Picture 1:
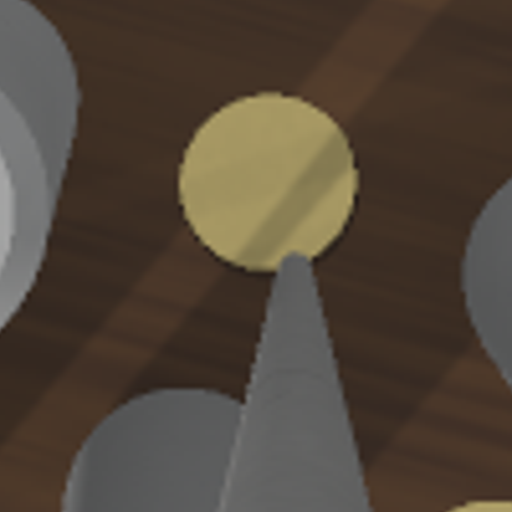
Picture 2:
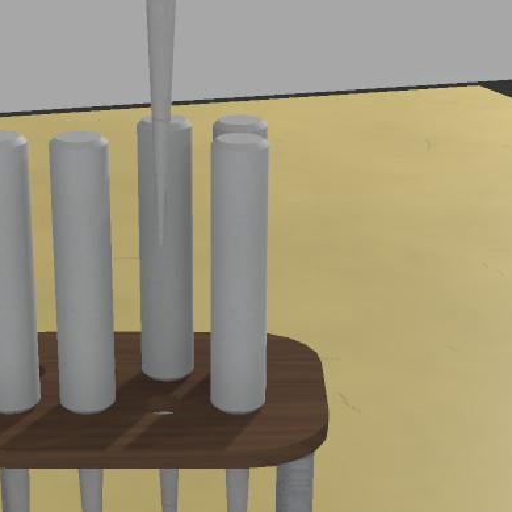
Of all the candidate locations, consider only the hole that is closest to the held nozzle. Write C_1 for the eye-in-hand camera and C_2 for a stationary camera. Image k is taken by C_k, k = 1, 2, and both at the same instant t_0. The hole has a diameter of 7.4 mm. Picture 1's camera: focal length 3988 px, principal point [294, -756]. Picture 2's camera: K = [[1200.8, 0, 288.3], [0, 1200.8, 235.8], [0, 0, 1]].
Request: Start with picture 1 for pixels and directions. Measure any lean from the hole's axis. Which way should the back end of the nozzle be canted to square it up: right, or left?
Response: It should be canted right.
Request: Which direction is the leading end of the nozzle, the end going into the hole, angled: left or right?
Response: right
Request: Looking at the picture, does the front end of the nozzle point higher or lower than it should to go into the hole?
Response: higher
